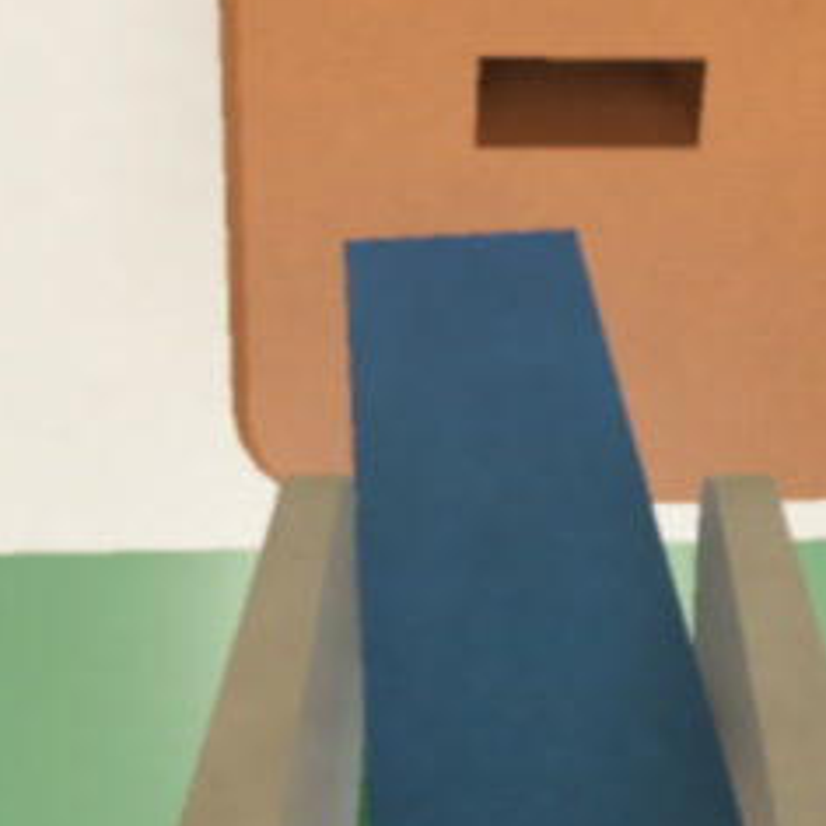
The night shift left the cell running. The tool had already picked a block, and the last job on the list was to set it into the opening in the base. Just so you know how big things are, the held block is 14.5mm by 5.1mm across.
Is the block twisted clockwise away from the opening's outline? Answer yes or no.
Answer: No
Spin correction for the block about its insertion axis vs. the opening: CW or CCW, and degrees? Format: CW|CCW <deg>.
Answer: CW 3
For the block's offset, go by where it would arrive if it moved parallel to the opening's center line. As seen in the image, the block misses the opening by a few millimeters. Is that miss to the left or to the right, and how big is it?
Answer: To the left, 10.7 mm
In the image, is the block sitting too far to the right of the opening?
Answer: No
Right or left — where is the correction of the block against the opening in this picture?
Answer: Right
